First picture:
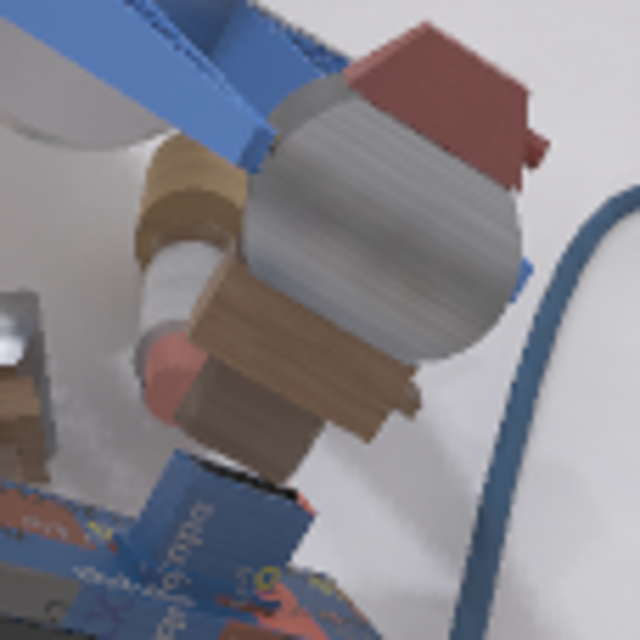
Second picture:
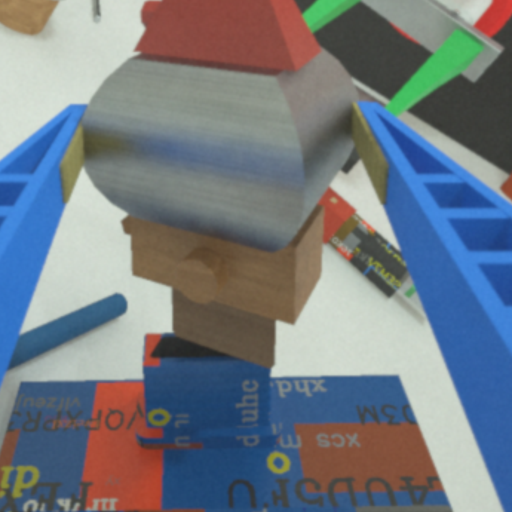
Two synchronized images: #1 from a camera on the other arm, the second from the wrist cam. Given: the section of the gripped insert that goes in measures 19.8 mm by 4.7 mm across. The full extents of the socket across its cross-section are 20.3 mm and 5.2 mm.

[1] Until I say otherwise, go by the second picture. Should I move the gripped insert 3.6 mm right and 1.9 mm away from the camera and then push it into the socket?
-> No. That move goes the wrong way. Swing the gripped insert's rear end 4.6° towards the camera, pivoting on its leading end. Twist it 27.8° counterclockwise, as seen from its rear end. Shift the gripped insert 3.6 mm left and 1.9 mm away from the camera. Then push it straight in.
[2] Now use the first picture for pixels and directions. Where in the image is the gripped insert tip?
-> (231, 454)
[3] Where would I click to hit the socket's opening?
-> (248, 480)
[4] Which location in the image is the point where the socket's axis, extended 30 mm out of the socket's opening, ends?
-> (350, 302)
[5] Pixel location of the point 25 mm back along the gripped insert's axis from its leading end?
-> (320, 310)
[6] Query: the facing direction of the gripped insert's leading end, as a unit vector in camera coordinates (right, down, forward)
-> [-0.53, 0.78, 0.34]
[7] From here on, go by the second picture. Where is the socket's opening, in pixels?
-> (206, 346)
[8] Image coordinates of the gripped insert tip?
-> (226, 344)
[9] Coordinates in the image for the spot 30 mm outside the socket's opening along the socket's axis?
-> (202, 202)
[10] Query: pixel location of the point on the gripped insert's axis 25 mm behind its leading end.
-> (226, 216)
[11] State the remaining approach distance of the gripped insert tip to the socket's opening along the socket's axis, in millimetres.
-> 2.3 mm
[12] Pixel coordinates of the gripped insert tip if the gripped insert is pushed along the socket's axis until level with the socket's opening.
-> (226, 354)
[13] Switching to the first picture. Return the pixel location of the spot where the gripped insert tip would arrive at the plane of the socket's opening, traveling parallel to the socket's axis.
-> (223, 467)
